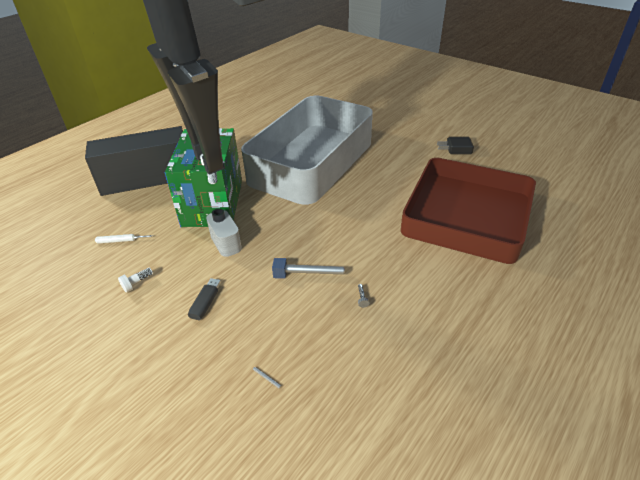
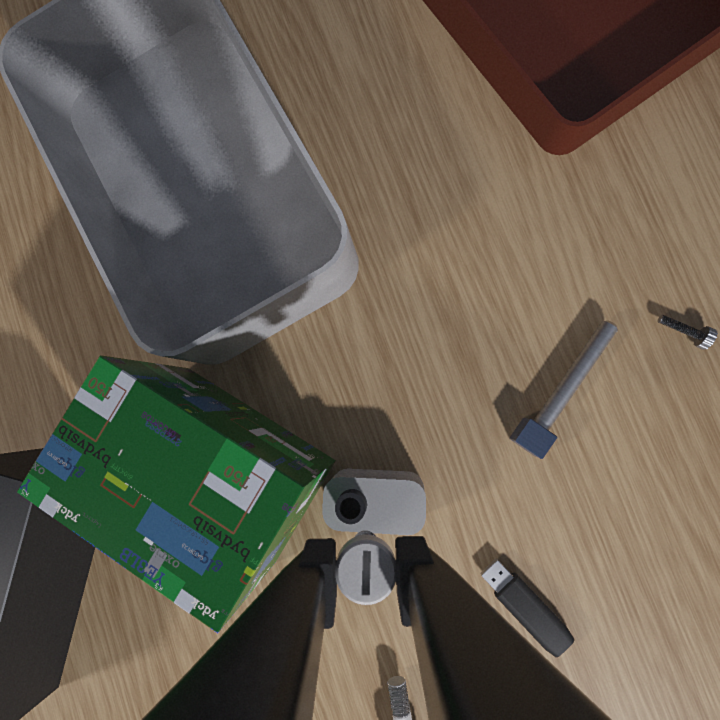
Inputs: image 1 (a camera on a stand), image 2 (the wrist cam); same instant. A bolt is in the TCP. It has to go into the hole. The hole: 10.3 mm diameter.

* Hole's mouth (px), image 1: [217, 212]
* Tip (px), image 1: [213, 181]
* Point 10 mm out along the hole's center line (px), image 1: [216, 205]
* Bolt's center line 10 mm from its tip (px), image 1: [212, 174]
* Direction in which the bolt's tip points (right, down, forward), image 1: [-0.06, 0.70, 0.71]
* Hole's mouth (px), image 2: [350, 508]
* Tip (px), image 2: [365, 543]
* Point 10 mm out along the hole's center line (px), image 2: [347, 513]
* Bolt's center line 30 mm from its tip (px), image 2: [366, 568]
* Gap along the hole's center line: 0.052 m
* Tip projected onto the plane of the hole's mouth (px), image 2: [374, 511]
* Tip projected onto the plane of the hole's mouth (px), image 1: [220, 217]
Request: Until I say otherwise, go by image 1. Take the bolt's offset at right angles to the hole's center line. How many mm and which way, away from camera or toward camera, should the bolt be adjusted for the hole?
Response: 12 mm away from the camera.
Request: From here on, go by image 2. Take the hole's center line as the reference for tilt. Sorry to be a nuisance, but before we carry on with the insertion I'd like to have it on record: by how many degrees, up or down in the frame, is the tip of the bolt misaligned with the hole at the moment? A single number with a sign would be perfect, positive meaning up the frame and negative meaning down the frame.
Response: -2°
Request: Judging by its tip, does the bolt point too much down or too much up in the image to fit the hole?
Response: down
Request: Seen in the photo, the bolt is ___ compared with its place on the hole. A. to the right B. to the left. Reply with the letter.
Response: A
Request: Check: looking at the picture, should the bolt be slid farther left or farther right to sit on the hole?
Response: Farther left
